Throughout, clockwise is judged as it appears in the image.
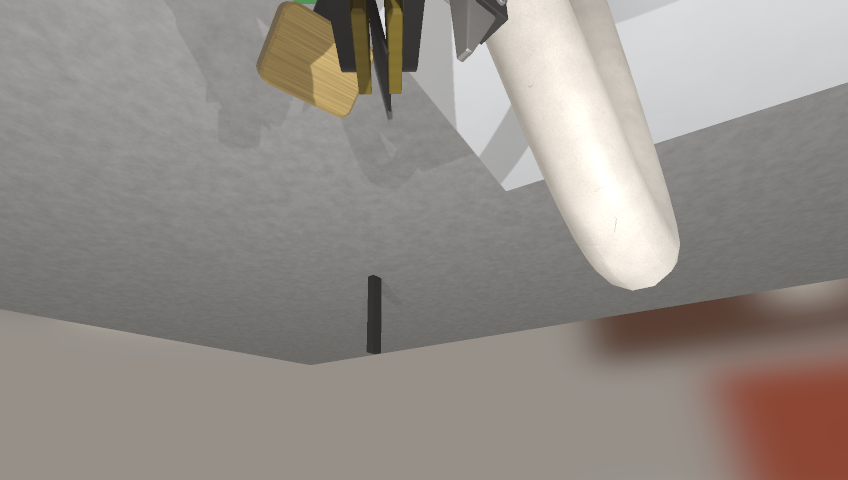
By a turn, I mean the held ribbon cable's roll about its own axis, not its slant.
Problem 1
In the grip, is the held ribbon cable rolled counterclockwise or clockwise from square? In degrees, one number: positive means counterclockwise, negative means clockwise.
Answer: +12
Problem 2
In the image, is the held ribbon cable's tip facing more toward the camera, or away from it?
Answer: away
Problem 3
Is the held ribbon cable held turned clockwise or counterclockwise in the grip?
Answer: counterclockwise
